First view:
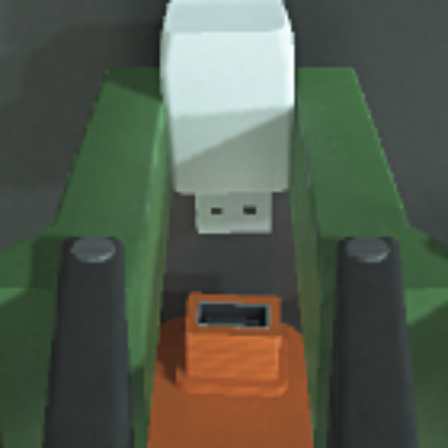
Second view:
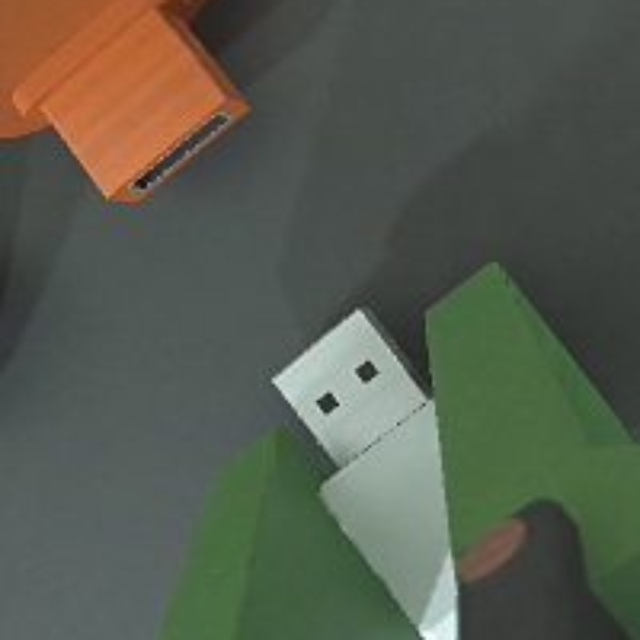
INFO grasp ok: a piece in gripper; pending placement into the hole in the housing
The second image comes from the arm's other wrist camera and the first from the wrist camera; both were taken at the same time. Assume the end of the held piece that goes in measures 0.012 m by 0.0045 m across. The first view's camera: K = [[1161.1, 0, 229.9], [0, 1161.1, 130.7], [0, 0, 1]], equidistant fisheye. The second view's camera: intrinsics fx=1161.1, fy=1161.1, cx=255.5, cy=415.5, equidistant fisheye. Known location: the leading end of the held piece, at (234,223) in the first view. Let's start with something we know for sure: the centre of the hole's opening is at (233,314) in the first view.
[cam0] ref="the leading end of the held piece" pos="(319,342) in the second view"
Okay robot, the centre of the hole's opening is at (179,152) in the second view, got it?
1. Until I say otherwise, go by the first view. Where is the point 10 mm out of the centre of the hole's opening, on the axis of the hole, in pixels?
(234,278)

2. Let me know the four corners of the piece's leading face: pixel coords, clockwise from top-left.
(198,213), (270,212), (271,232), (197,234)

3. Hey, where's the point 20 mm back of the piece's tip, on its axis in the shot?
(230,138)

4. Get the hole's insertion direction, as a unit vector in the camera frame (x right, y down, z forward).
[-0.01, 0.75, 0.66]

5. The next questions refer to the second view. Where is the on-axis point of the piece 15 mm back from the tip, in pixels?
(406,457)

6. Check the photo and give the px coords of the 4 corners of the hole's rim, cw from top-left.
(129,186), (217,113), (229,118), (144,188)

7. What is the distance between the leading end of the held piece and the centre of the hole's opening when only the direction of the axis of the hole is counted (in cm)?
2.56

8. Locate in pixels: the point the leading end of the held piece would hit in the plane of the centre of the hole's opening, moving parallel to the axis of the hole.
(176,150)

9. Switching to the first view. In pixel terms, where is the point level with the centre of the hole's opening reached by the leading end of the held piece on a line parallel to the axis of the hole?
(232,321)

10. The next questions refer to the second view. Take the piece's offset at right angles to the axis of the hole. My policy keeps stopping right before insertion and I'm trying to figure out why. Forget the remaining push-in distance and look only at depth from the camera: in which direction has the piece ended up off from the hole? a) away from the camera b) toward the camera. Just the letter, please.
b

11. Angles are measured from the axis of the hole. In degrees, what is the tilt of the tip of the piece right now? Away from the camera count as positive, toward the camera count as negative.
+4°

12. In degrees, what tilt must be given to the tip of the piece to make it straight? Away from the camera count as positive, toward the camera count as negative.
-4°

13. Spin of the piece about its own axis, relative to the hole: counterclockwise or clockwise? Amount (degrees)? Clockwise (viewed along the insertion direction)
3° counterclockwise

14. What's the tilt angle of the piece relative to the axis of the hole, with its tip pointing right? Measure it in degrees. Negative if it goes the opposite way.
-1
